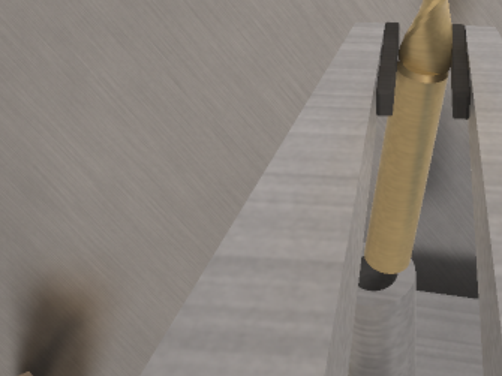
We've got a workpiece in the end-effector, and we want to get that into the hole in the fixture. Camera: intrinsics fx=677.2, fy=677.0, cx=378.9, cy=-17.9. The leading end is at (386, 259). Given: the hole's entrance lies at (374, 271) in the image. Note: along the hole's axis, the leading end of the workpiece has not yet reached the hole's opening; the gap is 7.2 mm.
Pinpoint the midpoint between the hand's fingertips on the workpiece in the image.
(424, 33)
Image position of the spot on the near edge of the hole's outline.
(374, 291)
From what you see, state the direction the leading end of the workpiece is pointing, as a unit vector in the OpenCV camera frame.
[-0.14, 0.92, 0.37]
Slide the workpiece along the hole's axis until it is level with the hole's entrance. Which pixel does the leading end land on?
(387, 290)
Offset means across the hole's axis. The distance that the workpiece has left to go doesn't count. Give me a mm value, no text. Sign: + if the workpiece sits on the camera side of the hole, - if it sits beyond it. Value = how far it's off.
4.2
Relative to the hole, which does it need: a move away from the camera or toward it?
away
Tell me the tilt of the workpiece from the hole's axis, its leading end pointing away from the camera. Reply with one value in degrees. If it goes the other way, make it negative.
-1
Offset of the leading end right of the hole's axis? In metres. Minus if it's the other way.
0.0022
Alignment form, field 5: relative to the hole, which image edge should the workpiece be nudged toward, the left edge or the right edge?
Left edge
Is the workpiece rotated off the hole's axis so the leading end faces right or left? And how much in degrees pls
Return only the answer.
left, 9°
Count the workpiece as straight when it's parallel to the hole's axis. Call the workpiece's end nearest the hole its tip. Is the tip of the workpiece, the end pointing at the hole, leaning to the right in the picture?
No
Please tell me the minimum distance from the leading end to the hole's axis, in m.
0.0047 m
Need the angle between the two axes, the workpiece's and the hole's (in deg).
9°
